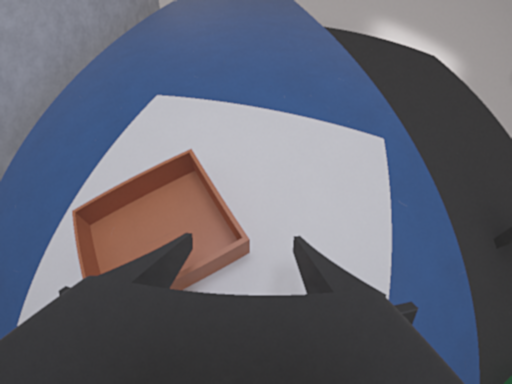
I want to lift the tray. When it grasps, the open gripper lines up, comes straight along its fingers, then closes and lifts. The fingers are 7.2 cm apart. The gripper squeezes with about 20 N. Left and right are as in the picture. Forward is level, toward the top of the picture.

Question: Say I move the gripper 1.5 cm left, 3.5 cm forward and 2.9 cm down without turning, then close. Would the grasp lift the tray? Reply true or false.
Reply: true

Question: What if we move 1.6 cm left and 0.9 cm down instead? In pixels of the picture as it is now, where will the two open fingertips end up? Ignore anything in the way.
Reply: [175, 244] and [269, 248]
